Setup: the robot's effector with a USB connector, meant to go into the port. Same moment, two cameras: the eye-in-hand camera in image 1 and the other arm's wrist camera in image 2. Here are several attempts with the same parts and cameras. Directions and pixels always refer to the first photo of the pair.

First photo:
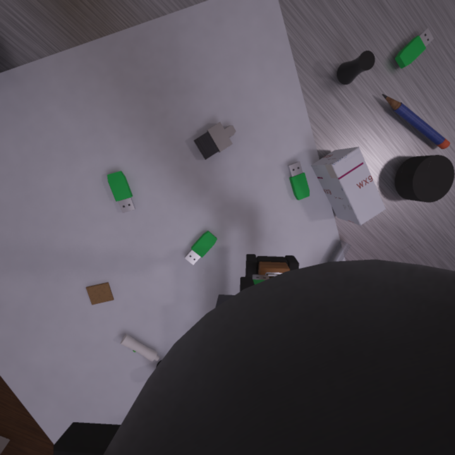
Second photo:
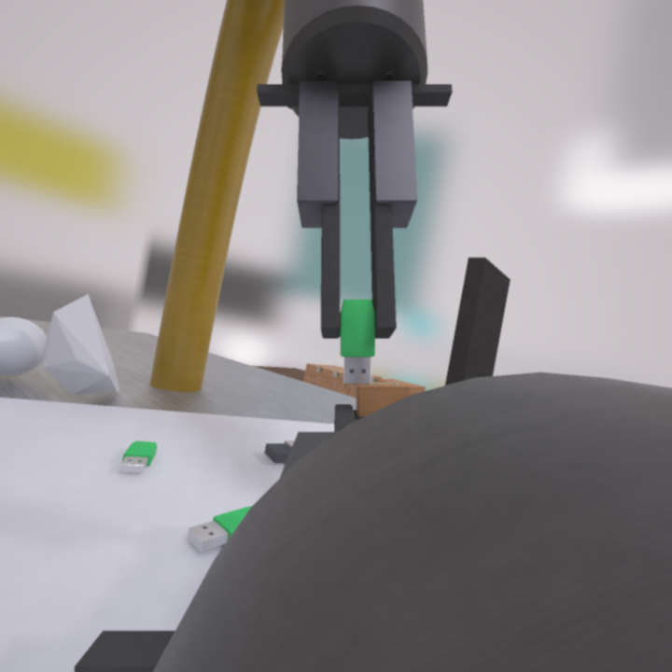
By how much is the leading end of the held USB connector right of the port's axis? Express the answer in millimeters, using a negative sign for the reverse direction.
-10.6
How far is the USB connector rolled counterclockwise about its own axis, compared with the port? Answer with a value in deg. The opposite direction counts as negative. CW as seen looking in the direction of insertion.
0.0
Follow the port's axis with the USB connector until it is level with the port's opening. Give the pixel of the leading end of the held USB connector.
(260, 277)
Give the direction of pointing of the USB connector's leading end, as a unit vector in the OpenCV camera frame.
[0.04, -0.20, 0.98]

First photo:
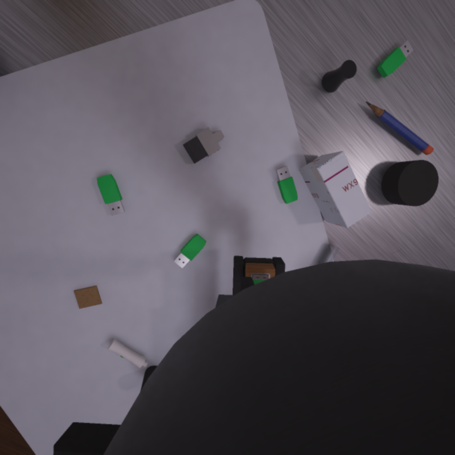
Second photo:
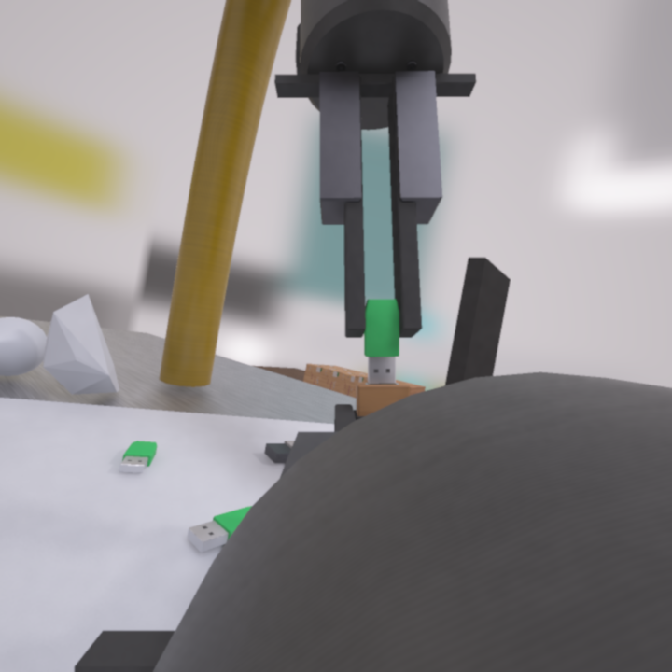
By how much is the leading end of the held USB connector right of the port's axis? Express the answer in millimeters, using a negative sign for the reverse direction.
-0.1
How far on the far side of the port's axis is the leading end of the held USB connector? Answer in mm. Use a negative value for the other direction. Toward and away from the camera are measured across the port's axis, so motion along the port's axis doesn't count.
-0.2
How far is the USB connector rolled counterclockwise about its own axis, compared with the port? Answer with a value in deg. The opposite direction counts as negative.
0.0
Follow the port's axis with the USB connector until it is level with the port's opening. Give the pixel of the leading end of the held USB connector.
(260, 277)
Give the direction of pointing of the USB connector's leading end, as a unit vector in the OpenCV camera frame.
[0.04, -0.20, 0.98]

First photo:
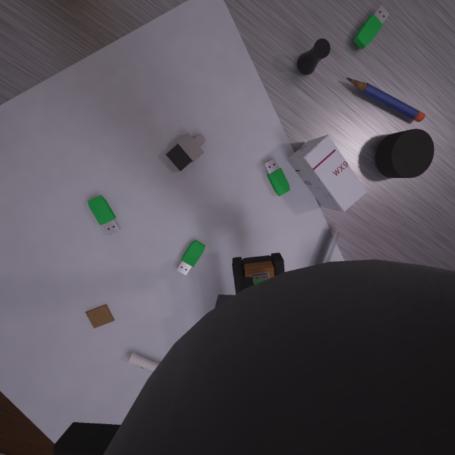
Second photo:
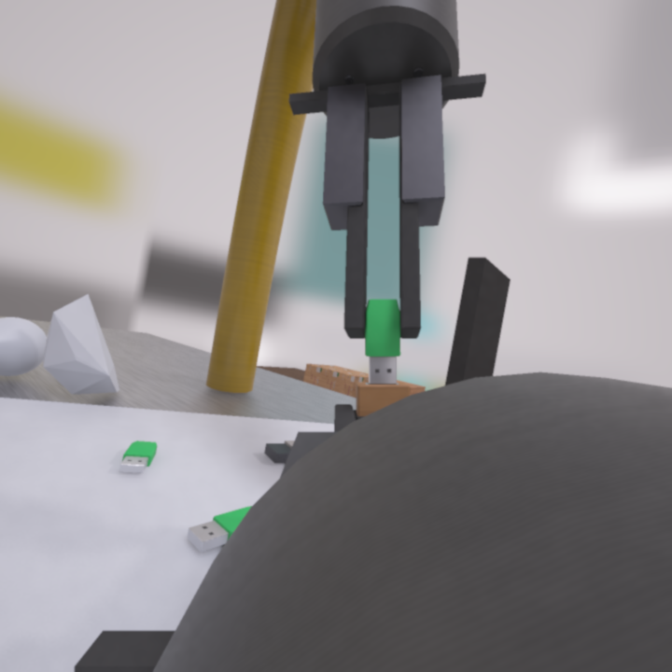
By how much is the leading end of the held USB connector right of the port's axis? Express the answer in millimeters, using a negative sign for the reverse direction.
0.3
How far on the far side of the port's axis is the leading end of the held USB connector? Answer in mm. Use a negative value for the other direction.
0.2
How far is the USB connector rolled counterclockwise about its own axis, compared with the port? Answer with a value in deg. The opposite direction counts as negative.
0.0
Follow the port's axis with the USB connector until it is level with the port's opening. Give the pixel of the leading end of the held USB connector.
(260, 277)
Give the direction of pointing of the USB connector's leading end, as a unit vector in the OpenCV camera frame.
[0.04, -0.20, 0.98]
